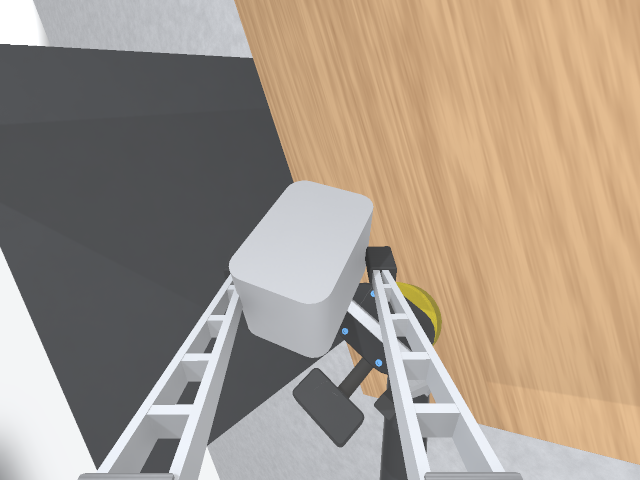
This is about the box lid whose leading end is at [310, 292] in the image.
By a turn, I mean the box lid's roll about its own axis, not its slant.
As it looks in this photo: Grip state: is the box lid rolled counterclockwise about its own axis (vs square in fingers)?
no
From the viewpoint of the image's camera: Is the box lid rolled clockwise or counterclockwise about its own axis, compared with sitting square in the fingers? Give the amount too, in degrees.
24 degrees clockwise
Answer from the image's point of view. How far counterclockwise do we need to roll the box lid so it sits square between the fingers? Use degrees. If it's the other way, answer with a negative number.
+24
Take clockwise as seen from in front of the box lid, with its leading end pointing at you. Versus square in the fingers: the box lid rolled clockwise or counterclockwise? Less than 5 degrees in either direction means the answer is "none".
counterclockwise
